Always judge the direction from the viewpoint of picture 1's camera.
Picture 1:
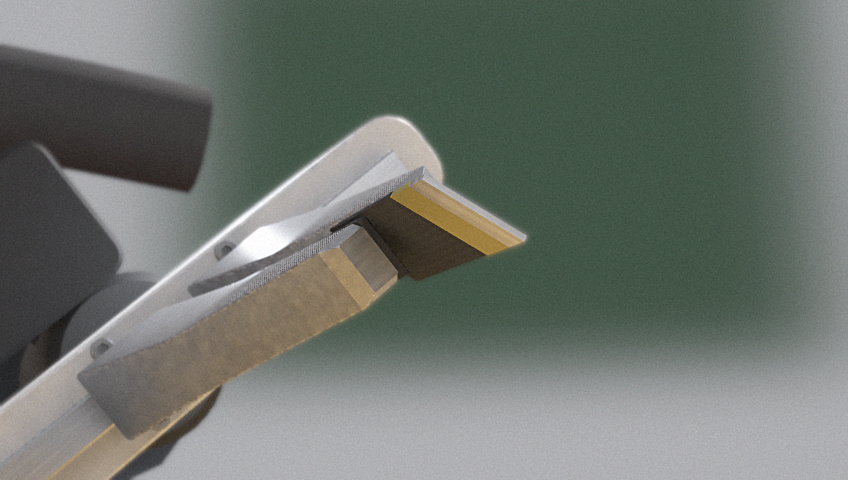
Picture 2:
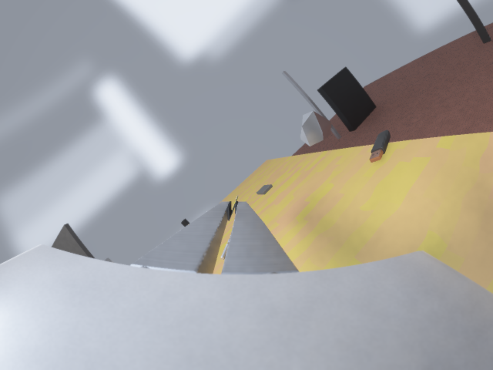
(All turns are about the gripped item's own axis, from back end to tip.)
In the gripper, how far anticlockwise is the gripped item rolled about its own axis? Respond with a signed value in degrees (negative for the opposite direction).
23
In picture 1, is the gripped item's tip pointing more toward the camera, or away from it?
Toward
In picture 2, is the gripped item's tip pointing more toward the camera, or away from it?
Away
